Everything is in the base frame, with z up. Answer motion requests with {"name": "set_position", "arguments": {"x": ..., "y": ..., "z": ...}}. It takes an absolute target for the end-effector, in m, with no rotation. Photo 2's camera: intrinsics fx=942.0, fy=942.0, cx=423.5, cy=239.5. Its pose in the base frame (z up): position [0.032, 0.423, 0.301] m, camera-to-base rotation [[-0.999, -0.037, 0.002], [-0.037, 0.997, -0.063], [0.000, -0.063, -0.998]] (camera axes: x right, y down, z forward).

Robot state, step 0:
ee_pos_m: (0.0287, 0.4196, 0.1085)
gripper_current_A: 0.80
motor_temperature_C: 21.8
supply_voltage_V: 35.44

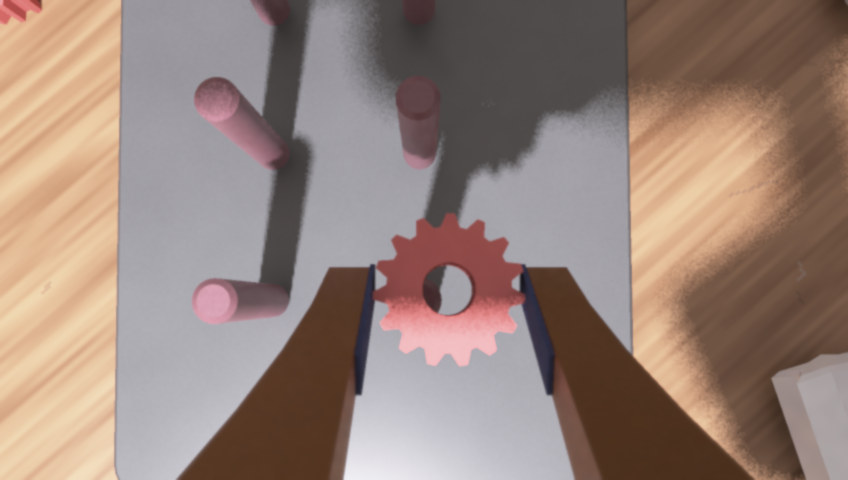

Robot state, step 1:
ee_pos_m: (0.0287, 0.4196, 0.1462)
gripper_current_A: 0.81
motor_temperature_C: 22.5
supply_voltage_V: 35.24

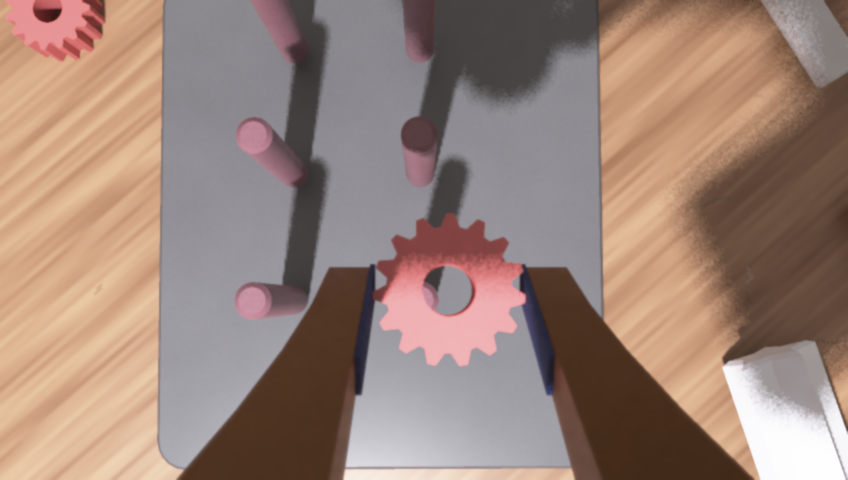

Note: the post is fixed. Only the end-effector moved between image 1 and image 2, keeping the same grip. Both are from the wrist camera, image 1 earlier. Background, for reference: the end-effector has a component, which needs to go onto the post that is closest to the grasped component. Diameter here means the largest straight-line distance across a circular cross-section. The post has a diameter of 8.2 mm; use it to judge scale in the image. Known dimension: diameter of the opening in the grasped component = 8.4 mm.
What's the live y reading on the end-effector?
0.4196
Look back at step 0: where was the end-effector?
(0.0287, 0.4196, 0.1085)
